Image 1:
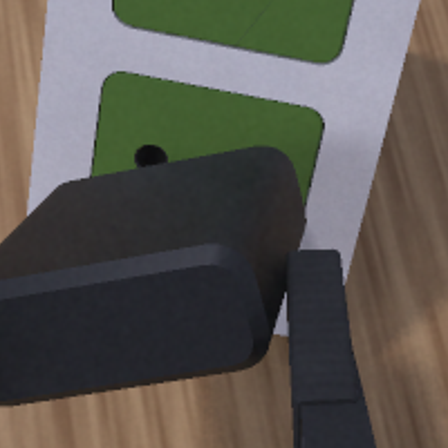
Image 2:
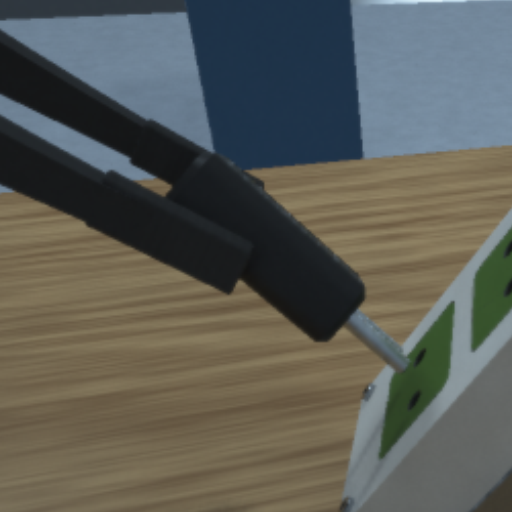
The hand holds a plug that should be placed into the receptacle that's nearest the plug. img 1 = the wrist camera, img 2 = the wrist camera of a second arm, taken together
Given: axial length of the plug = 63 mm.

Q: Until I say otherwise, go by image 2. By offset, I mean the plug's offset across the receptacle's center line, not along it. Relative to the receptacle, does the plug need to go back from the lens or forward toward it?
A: Back from the lens, 1.0 mm.
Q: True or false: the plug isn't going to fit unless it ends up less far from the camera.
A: False
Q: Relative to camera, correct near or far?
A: Far
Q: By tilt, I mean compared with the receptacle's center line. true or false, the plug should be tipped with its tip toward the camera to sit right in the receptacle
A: false
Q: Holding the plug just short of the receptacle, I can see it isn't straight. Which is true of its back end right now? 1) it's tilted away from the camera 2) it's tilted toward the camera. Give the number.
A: 1
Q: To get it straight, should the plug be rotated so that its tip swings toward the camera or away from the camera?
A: Away from the camera
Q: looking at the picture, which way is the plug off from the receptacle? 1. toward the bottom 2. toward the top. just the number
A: 2
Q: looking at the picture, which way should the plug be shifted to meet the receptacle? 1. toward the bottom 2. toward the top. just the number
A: 1
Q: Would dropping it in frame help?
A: Yes
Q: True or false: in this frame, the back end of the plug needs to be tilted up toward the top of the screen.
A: False
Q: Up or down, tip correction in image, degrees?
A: Up 10°
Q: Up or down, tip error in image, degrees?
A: Down 10°
